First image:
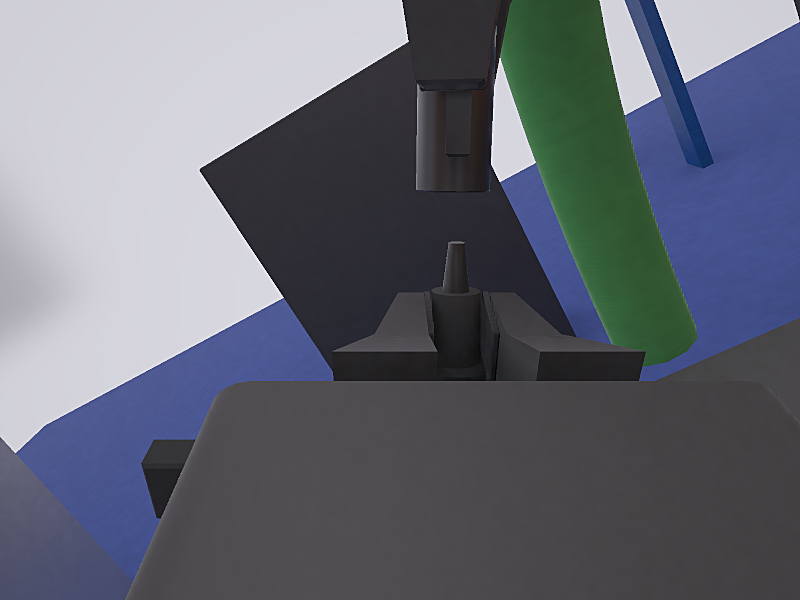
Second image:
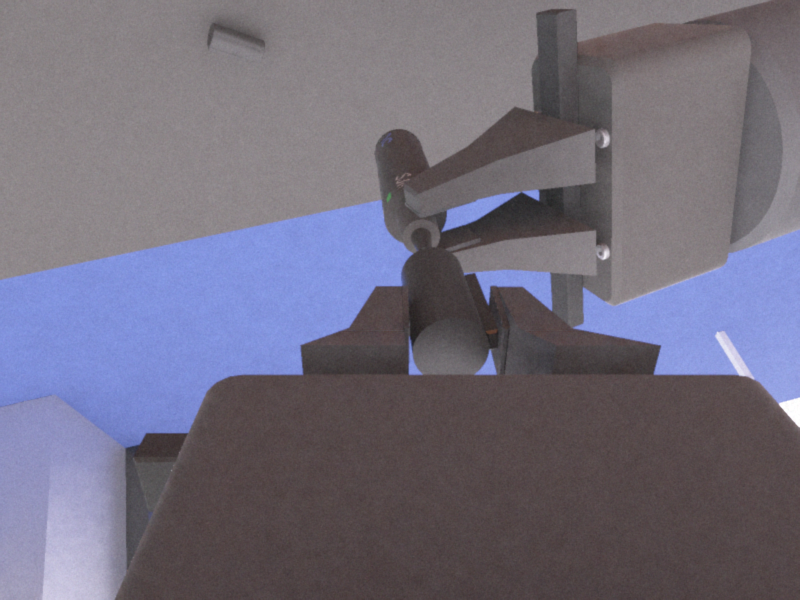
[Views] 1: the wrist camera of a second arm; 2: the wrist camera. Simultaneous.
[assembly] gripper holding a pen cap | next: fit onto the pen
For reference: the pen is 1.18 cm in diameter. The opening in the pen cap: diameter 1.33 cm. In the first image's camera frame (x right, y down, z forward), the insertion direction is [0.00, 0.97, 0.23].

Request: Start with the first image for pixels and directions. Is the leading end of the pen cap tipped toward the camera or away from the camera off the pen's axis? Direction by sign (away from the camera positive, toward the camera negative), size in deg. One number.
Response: 0
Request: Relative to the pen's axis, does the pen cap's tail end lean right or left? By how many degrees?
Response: 0 degrees
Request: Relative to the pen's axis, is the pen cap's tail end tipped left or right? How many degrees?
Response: 0 degrees
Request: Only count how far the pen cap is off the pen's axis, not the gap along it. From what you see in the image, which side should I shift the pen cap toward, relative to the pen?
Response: The right
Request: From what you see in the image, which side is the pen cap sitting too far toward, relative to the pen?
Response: The left
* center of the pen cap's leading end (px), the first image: (452, 191)
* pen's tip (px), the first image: (456, 242)
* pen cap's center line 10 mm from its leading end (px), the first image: (454, 141)
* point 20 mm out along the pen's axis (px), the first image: (459, 146)
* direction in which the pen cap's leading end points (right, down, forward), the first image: [-0.01, 0.97, 0.22]
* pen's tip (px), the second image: (425, 253)
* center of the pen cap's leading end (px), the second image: (431, 274)
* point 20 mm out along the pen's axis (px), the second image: (434, 288)
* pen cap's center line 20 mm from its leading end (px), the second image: (441, 315)
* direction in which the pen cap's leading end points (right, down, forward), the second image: [-0.07, -0.48, 0.88]
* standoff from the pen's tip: 10.9 mm
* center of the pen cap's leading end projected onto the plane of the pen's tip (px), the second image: (426, 256)
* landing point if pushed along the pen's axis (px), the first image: (451, 242)
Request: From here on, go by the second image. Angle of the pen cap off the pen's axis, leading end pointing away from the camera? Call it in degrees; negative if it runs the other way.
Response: 0
